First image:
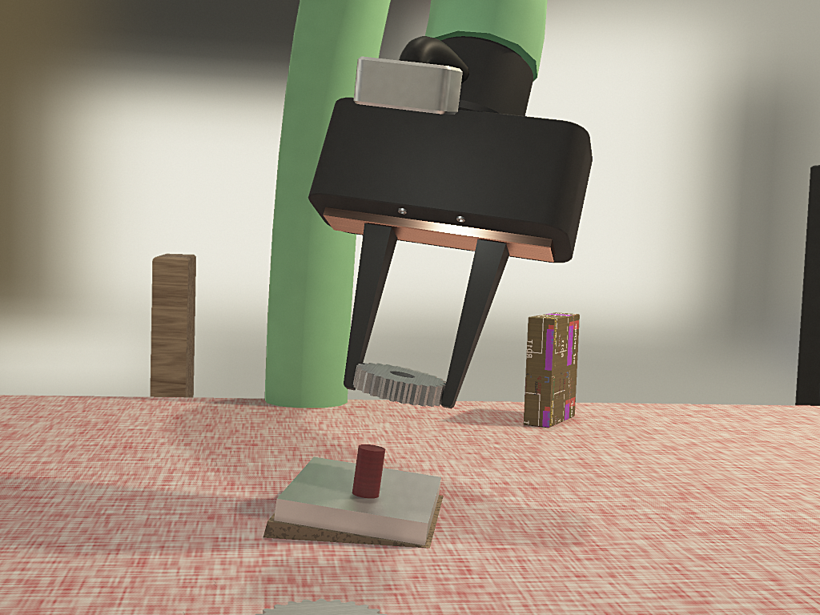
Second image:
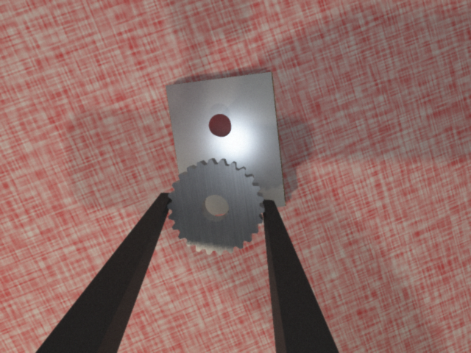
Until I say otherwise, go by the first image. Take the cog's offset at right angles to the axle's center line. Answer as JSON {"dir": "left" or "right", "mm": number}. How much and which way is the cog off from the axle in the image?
{"dir": "right", "mm": 9.9}
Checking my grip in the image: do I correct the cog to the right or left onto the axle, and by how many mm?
Left, 9.9 mm
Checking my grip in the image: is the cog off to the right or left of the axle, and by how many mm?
Right, 9.9 mm
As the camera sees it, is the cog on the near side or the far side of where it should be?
the far side
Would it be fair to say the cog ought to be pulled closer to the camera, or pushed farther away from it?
pulled
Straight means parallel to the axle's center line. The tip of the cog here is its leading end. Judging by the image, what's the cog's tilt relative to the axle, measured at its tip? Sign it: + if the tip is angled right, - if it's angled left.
-4°
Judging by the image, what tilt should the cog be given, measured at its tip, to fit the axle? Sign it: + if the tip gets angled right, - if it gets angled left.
4°
